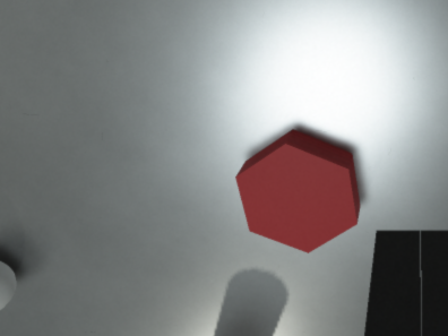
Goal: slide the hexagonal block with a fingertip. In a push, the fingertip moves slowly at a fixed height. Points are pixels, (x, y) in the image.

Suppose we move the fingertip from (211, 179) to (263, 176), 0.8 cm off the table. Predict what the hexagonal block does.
It slides, and turns clockwise by about 10° (seen from above).
